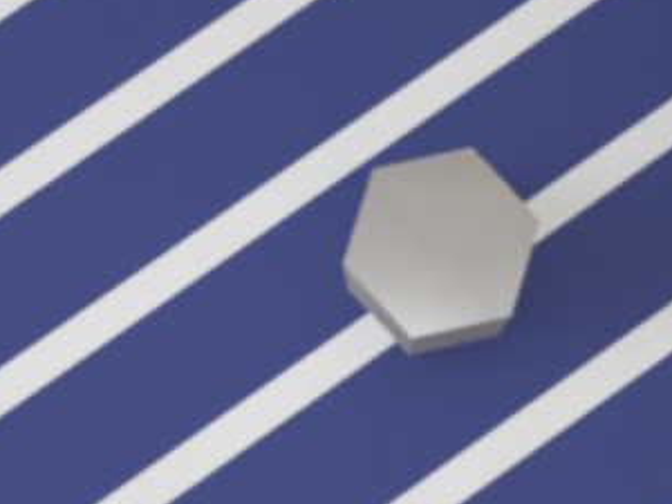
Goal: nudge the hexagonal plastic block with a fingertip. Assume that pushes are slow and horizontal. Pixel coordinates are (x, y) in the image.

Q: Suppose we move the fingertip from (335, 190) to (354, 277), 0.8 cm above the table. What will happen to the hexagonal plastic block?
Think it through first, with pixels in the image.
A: In the image, it goes mostly down.
The center of mass is at (438, 256). Projected to the push's height, it's at (437, 264).
The push's line passes left of the center of mass.
Pushing down, left of the center of mass, turns it counterclockwise.
Answer: It slides, and turns counterclockwise by about 20° (seen from above).
